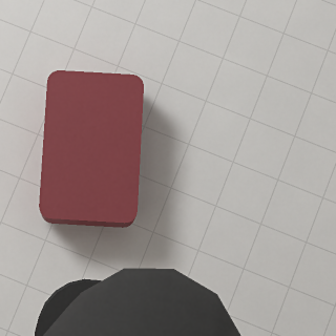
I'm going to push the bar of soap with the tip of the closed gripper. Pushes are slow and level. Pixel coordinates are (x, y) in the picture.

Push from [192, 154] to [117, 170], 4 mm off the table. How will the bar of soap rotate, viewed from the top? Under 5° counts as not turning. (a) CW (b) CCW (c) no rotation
a
